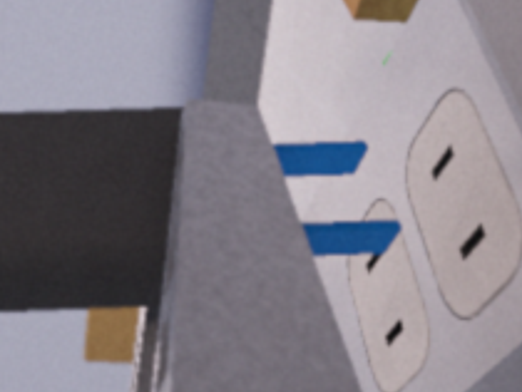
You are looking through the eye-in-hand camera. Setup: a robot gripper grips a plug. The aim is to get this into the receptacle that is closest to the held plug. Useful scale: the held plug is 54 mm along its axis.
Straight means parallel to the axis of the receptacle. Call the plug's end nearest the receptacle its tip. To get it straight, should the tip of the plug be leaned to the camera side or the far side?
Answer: Lean it 2° to the camera side.
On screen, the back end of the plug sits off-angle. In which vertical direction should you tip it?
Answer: Up
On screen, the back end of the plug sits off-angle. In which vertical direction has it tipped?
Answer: Down
